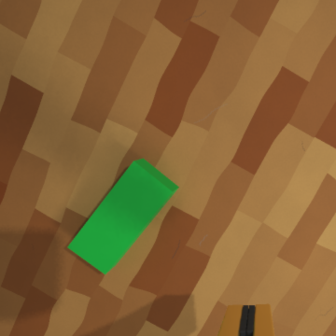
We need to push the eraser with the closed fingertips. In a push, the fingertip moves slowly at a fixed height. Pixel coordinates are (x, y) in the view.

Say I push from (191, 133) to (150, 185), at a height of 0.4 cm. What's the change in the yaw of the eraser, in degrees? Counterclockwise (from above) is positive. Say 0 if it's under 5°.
0
